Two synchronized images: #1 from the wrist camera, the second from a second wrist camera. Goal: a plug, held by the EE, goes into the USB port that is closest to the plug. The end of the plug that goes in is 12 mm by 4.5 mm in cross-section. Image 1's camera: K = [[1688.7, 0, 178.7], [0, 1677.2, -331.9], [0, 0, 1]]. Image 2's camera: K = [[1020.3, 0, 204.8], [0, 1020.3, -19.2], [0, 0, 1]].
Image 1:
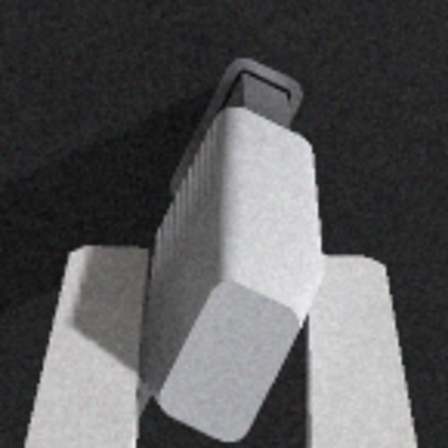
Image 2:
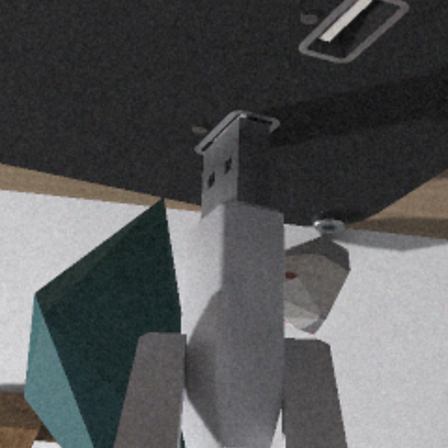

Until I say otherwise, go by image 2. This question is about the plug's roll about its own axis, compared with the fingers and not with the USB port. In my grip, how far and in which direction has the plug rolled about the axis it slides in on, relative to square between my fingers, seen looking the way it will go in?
24° clockwise
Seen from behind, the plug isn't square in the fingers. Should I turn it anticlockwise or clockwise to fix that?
anticlockwise
